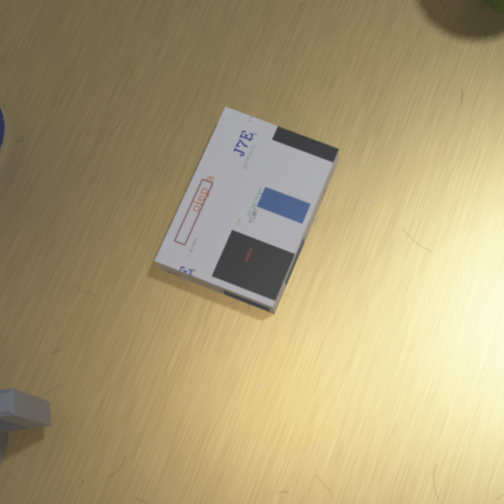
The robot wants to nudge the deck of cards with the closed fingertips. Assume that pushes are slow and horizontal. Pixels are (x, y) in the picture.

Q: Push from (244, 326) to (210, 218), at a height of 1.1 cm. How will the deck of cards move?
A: It slides, and turns clockwise by about 20° (seen from above).
